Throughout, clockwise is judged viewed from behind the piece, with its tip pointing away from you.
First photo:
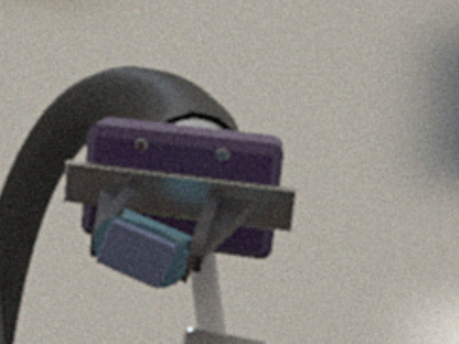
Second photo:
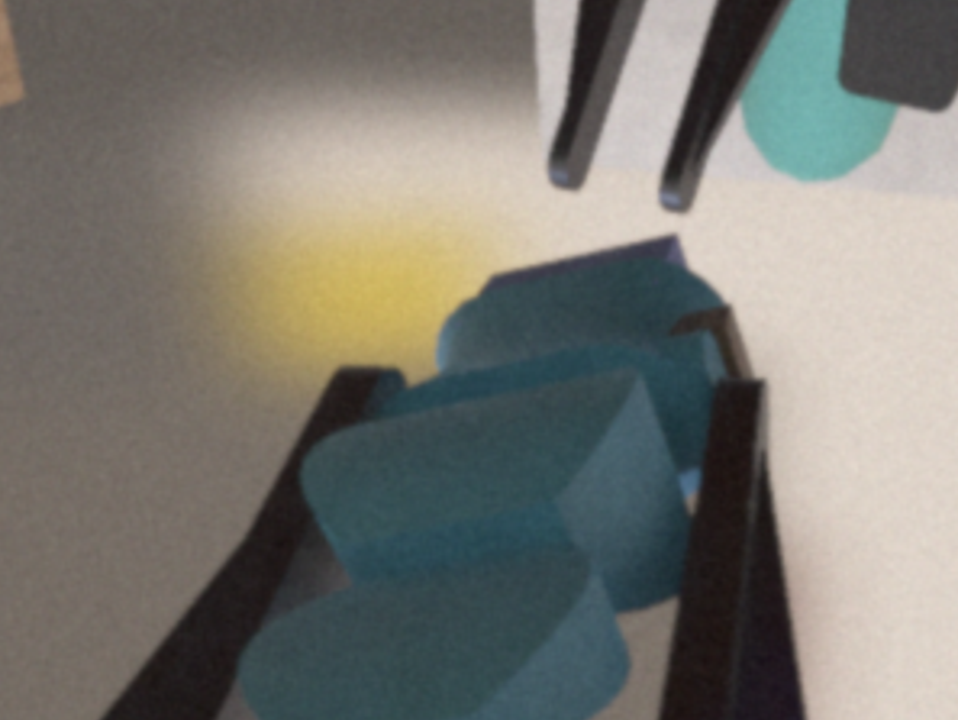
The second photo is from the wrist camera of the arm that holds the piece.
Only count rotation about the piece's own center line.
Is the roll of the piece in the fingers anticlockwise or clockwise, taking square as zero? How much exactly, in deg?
15° anticlockwise
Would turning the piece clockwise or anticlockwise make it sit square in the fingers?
Clockwise
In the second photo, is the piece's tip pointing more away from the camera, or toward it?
Away
